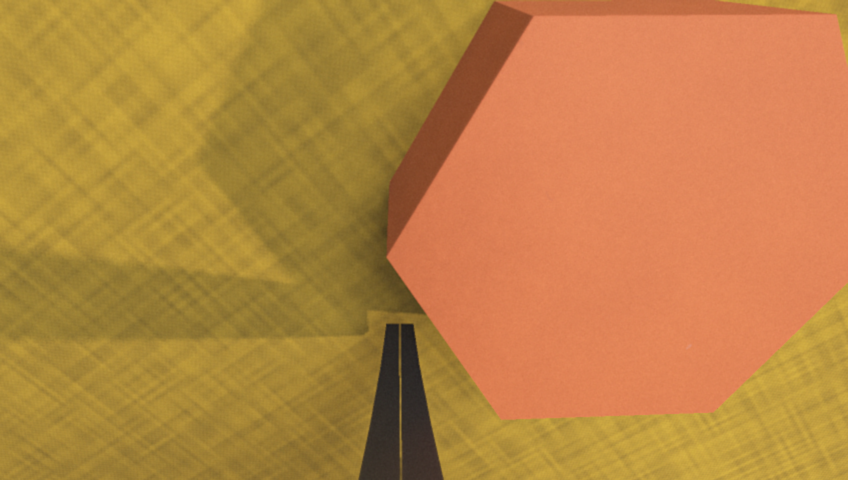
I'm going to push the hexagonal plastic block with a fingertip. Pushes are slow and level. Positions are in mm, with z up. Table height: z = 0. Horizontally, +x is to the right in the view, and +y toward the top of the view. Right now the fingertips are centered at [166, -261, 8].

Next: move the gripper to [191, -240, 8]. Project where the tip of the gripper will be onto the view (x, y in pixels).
[528, 244]

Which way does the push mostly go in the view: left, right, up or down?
right

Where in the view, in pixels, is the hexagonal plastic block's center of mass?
[605, 210]

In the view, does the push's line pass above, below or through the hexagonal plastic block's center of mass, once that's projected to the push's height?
Through it

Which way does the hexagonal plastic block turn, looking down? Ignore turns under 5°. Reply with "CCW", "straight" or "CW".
straight
